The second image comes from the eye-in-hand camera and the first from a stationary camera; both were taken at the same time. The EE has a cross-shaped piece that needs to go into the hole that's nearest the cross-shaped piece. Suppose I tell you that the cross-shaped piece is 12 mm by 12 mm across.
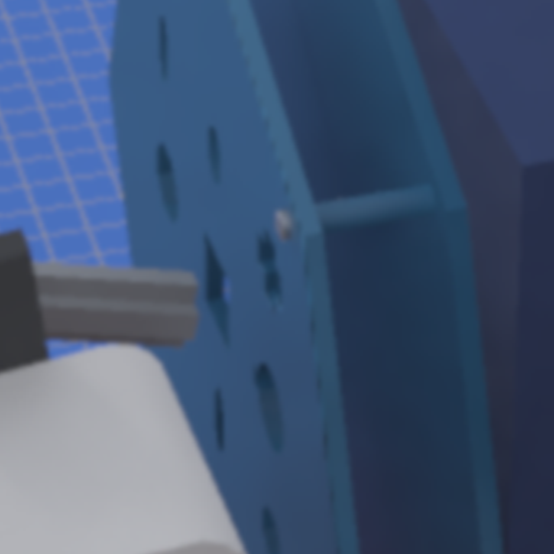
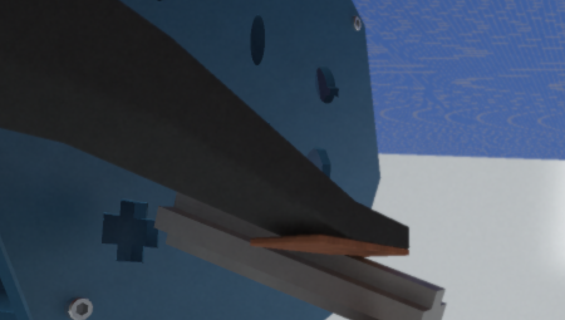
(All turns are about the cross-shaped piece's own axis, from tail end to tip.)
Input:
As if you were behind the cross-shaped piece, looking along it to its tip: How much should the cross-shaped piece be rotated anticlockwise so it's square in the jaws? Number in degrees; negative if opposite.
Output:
-6
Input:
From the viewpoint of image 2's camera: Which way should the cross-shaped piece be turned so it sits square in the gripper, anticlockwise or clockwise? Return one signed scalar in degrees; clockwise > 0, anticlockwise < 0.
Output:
6
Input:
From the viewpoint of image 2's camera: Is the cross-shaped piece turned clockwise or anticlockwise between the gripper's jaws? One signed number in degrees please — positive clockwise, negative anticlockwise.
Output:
-6
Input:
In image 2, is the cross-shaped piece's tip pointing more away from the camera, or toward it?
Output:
Away
